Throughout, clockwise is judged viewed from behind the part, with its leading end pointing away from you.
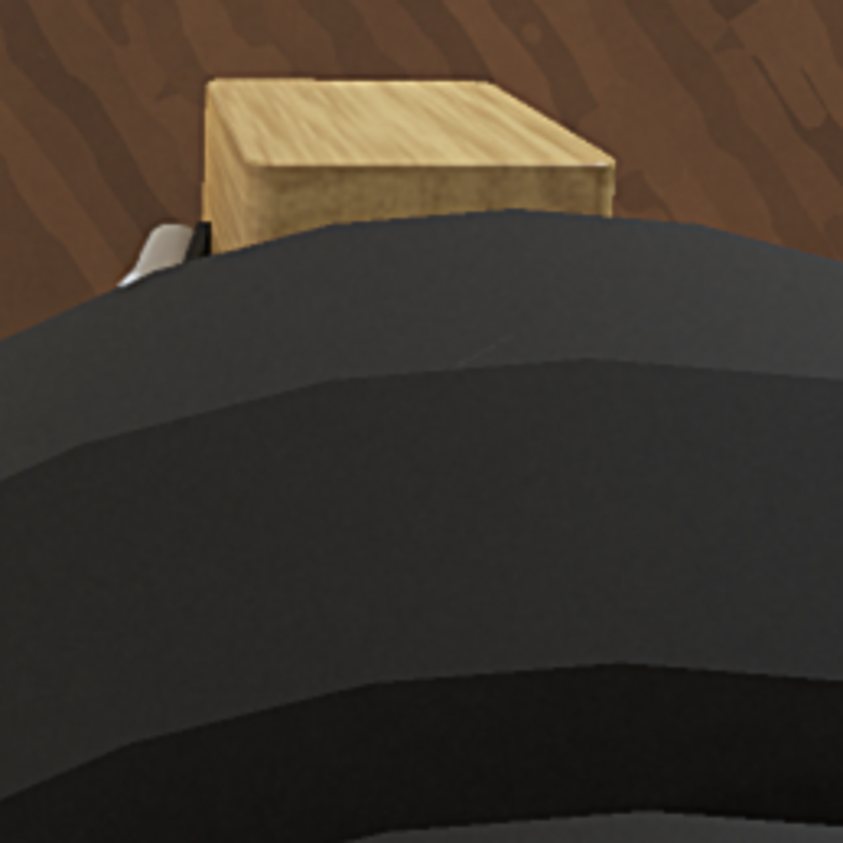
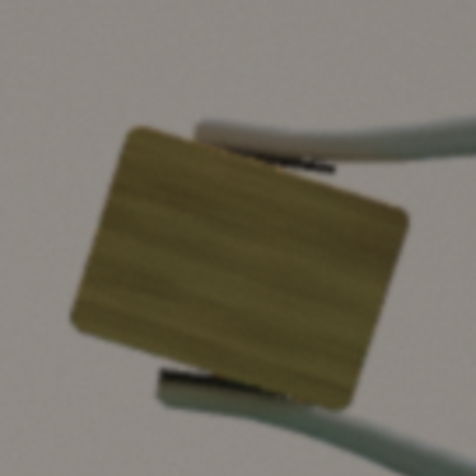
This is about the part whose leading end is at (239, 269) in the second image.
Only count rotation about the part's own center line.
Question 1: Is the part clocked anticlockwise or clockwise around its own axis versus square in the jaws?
anticlockwise
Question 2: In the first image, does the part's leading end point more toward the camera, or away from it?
away
